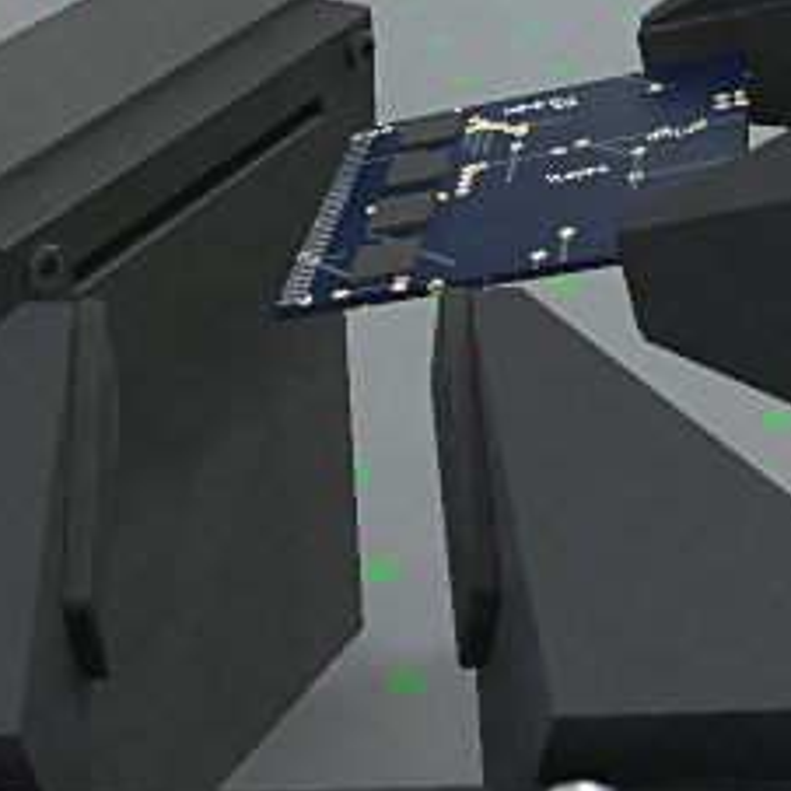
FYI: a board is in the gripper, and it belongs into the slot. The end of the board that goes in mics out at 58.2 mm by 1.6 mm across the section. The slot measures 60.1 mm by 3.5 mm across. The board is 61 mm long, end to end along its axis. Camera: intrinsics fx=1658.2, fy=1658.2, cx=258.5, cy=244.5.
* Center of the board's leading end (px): (319, 216)
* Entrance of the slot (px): (209, 185)
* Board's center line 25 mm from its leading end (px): (485, 185)
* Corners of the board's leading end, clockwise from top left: (353, 132), (356, 141), (276, 318), (273, 308)
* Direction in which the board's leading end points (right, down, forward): [-0.92, 0.17, 0.35]
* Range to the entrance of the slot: 24.8 cm
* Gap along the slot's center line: 17 mm
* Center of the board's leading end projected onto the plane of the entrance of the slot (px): (224, 188)
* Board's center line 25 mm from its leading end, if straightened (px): (468, 259)
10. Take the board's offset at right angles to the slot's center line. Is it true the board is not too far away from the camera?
No
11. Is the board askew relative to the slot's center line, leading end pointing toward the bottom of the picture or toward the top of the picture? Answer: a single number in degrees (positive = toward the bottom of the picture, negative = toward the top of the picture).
25
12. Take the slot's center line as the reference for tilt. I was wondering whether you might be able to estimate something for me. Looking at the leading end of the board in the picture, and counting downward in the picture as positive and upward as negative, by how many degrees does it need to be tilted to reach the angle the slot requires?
-25°
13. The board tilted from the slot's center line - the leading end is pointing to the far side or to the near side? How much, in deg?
11° to the near side
